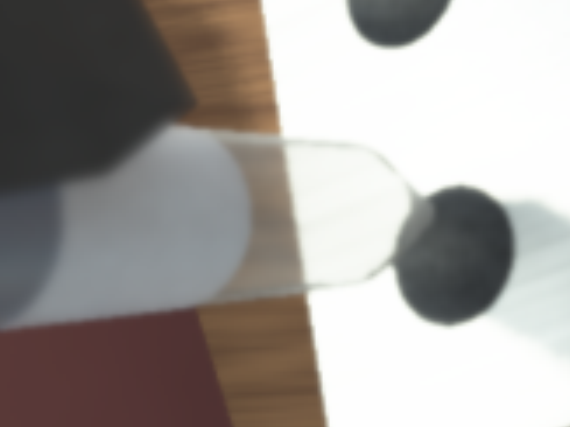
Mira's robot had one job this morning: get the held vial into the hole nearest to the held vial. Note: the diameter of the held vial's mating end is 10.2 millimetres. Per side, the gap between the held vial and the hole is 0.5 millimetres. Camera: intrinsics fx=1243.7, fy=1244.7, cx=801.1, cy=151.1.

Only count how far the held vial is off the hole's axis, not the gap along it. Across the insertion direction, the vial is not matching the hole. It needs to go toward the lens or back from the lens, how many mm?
Toward the lens, 2.6 mm.

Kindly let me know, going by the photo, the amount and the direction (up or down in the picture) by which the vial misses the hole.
Up, 2.7 mm

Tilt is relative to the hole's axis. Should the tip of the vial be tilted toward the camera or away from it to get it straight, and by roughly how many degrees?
Toward the camera, 7°

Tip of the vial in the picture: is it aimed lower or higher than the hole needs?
higher

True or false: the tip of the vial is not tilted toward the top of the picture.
False

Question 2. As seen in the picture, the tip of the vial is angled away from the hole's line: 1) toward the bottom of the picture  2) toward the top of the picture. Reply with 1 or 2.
2
